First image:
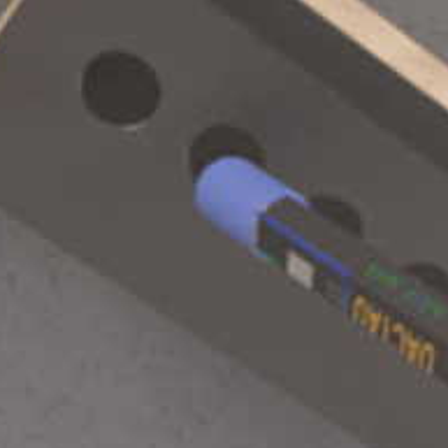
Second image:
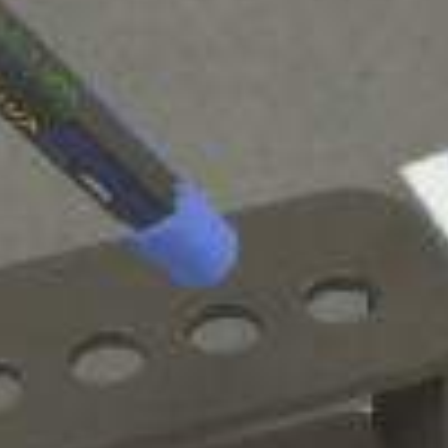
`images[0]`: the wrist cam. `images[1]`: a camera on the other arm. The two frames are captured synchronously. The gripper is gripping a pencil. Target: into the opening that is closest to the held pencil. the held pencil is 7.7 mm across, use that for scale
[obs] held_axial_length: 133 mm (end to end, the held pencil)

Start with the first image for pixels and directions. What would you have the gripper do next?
Swing the pencil's tail end 30° left and 7° up in the image, pivoting on its leading end. Shift the pencil 0.7 mm left and 0.5 mm up in the image. Then slide it straight in.
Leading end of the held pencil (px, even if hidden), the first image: (225, 189)
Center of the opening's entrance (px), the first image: (225, 163)
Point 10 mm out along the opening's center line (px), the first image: (217, 185)
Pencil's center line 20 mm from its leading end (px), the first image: (316, 250)
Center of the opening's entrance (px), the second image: (224, 325)
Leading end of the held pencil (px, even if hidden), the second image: (209, 257)
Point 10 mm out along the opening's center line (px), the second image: (217, 252)
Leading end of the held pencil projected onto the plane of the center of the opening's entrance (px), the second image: (217, 327)
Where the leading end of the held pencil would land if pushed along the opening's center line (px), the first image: (232, 167)
